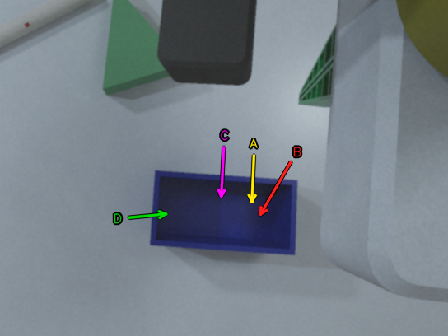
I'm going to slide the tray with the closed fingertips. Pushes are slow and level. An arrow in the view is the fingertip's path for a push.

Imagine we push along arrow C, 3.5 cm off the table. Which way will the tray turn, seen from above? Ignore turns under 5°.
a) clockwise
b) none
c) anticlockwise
b

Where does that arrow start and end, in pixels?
From (223, 147) to (221, 196)
